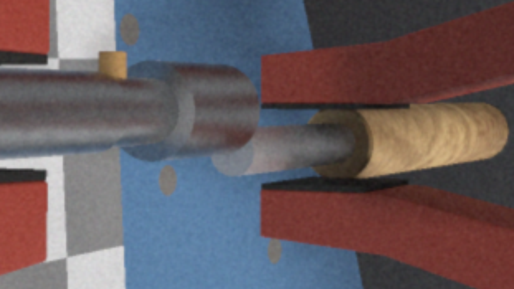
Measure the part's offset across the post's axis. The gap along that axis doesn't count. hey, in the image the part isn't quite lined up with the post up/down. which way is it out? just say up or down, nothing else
up
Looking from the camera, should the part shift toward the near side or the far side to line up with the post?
Far side
